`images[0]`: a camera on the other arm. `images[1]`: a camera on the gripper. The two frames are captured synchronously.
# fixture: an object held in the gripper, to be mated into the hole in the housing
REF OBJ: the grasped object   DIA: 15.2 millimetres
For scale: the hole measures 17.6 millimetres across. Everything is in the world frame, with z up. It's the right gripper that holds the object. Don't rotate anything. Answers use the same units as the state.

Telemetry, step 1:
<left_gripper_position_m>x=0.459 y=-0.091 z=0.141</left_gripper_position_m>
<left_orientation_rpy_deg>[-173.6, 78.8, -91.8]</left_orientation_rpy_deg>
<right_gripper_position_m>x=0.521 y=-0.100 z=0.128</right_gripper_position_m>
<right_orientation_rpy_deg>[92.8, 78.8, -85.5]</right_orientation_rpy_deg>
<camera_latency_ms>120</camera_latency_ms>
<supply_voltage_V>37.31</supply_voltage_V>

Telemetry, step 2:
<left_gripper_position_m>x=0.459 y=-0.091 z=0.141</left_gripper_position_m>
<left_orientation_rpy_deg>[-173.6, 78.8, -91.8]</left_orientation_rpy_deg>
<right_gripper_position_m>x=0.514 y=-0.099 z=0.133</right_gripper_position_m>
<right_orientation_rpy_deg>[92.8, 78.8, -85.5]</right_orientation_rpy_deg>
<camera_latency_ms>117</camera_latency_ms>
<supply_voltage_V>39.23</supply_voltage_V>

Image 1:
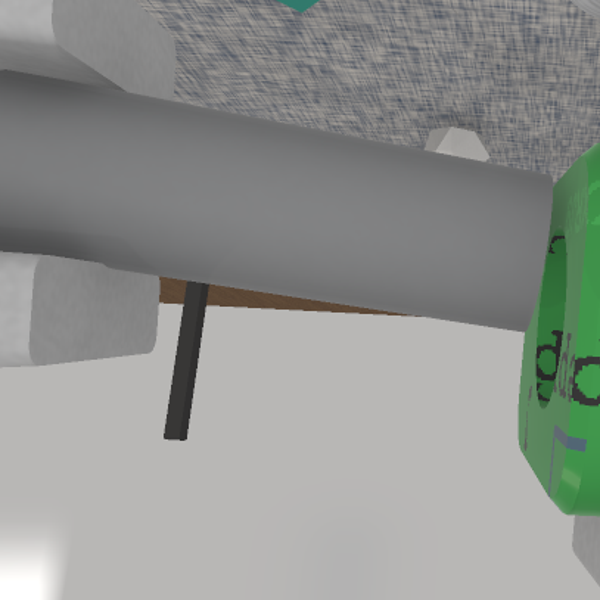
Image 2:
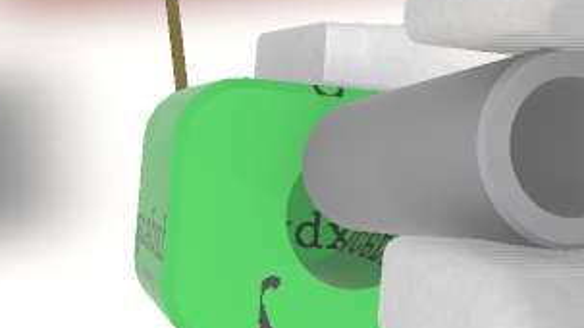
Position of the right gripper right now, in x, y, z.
x=0.514 y=-0.099 z=0.133
